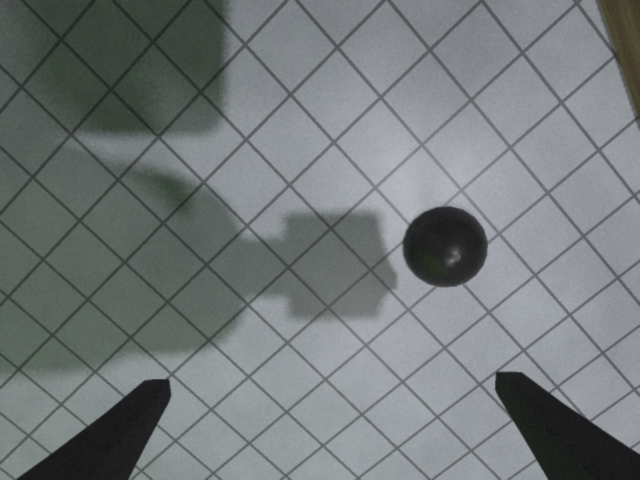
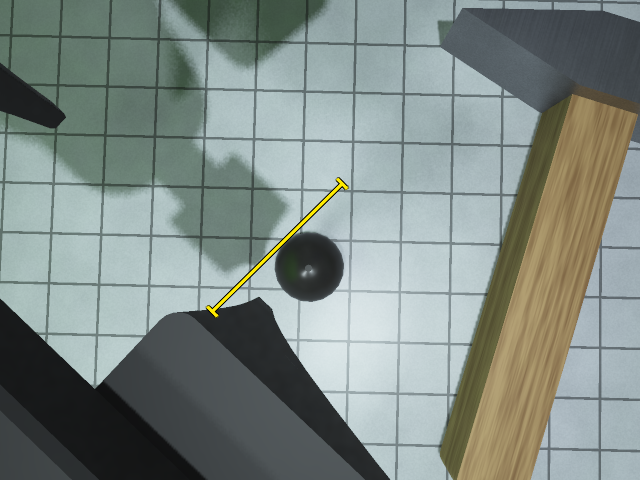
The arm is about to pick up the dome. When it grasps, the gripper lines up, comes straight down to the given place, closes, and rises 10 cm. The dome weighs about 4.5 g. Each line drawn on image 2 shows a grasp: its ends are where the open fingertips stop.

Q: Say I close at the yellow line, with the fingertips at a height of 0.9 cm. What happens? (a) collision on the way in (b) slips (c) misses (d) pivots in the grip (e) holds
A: c

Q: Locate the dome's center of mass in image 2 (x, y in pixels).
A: [309, 267]
